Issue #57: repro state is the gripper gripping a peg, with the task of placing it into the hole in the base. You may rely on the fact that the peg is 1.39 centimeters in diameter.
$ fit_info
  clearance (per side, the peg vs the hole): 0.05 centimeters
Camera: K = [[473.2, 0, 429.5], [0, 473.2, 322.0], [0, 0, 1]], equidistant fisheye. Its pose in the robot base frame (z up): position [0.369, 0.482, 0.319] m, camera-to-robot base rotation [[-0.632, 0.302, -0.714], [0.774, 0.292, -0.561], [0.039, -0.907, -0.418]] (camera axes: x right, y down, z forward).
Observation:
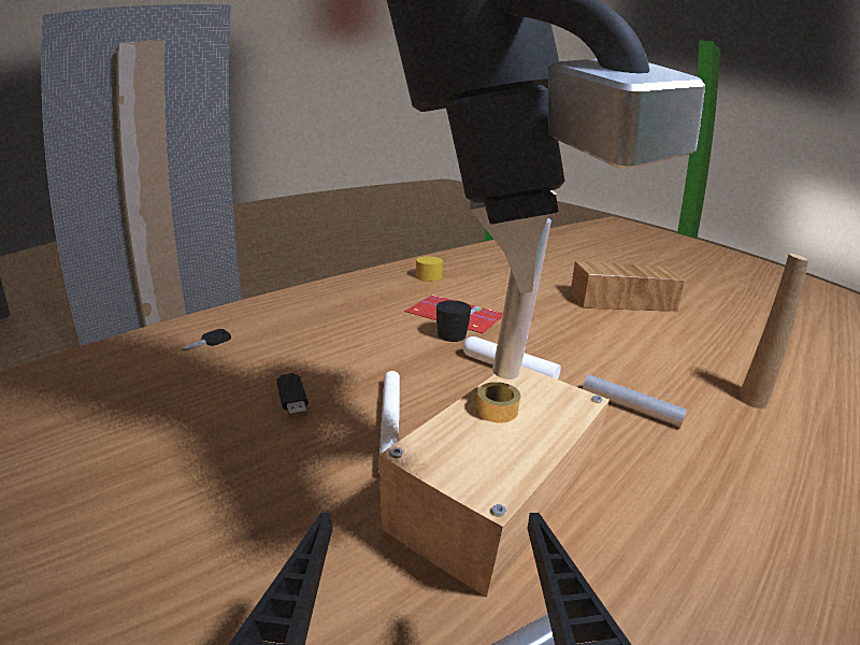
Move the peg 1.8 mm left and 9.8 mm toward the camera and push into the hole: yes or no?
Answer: No. Swing the peg's tail end 4° left and 3° away from the camera, pivoting on its tip. Then make that move, and push it straight in.
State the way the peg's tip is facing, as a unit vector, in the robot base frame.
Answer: [-0.02, -0.08, -1.00]
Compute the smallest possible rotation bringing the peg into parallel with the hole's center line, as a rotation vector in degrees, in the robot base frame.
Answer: [5, -1, 0]
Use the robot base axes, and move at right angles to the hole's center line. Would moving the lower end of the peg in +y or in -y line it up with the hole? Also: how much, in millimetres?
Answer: +y, 2.9 mm
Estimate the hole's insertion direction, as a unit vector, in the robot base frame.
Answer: [0.00, 0.00, -1.00]
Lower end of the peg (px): (505, 371)
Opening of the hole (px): (499, 393)
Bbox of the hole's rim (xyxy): [484, 385, 514, 401]
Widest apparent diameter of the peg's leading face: 27 px
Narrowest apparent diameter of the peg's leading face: 15 px
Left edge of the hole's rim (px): (484, 391)
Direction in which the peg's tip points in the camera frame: [-0.09, 0.87, 0.48]
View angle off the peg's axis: 57°
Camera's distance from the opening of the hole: 23.5 cm
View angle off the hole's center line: 57°
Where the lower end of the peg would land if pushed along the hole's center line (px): (504, 383)
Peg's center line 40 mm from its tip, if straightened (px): (515, 297)
